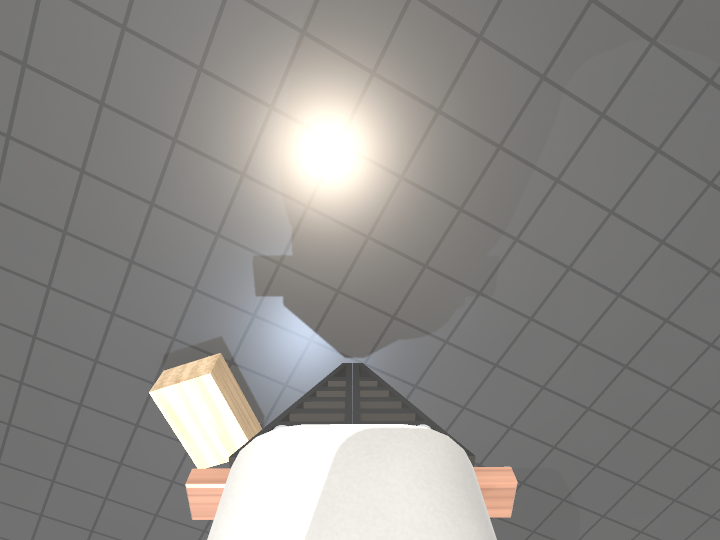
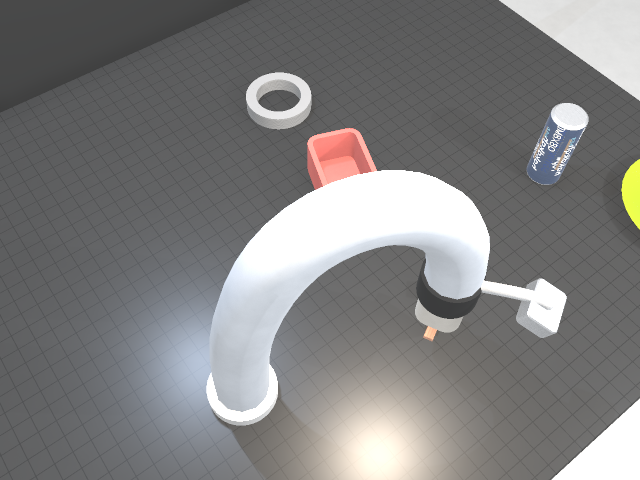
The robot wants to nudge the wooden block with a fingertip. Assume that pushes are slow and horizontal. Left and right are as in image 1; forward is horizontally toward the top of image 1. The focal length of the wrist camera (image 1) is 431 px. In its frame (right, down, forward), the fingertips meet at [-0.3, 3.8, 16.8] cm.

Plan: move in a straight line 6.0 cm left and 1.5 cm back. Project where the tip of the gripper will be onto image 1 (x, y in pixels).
[204, 401]

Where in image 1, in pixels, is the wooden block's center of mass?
[209, 412]

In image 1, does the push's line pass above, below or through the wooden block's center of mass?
Above it

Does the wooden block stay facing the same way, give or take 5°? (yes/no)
no
